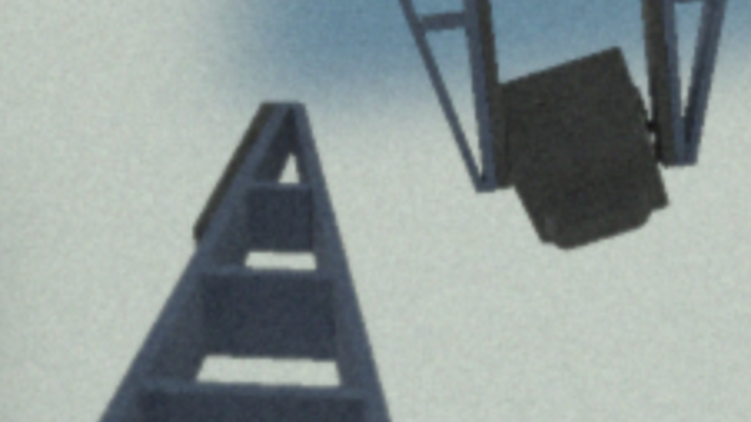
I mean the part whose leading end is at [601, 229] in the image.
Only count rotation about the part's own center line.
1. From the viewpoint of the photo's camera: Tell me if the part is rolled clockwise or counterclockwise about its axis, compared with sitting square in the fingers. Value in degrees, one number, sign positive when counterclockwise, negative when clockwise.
15.7

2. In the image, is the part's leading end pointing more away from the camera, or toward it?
toward

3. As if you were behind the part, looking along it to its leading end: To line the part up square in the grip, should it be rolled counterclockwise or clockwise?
counterclockwise

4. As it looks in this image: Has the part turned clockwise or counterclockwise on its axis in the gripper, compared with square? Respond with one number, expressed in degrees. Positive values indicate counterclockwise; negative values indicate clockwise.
15.7
